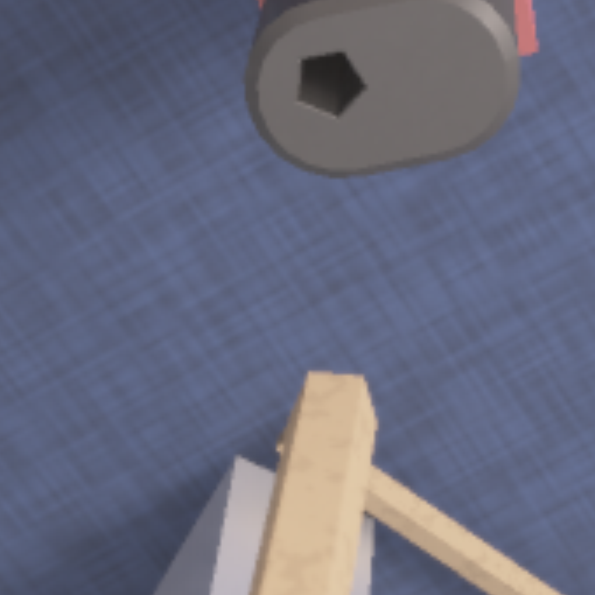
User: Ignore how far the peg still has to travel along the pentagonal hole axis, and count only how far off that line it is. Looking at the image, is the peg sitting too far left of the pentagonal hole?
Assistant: No
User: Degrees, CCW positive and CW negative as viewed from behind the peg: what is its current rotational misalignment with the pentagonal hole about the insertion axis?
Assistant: -17°
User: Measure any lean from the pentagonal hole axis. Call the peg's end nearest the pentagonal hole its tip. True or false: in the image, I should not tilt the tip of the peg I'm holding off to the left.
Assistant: False
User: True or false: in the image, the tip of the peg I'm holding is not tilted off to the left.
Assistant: True
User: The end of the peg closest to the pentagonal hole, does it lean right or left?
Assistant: It leans right.
